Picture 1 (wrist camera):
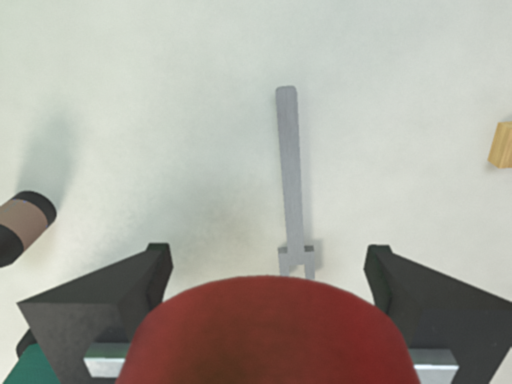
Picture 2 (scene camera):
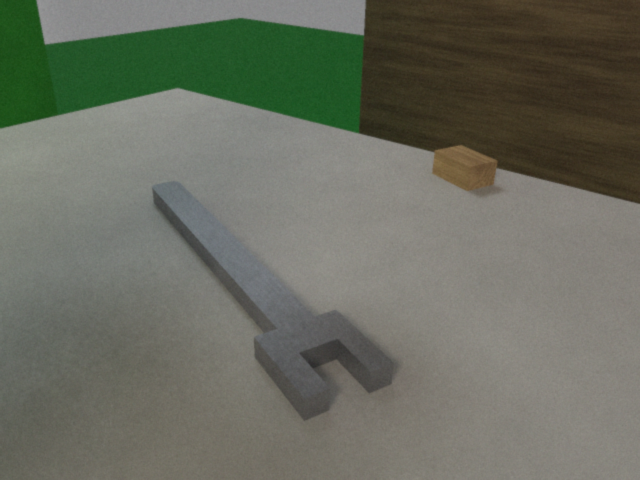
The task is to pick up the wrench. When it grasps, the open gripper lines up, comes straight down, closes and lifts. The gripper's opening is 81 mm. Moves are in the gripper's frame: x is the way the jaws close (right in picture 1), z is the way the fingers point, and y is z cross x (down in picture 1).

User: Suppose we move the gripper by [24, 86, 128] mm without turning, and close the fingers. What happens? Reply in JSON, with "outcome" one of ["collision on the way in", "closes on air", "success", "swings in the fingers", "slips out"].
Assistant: {"outcome": "success"}

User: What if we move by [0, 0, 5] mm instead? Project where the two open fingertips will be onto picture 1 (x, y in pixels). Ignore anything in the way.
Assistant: [174, 247] and [362, 249]

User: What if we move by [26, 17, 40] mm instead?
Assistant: [241, 231] and [389, 232]
